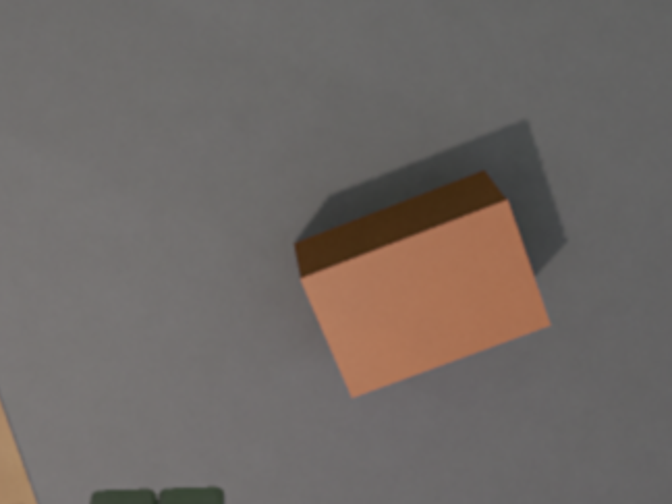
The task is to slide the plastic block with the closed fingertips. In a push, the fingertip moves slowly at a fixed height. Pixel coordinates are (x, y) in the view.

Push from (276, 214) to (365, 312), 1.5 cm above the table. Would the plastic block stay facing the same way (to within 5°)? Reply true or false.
false
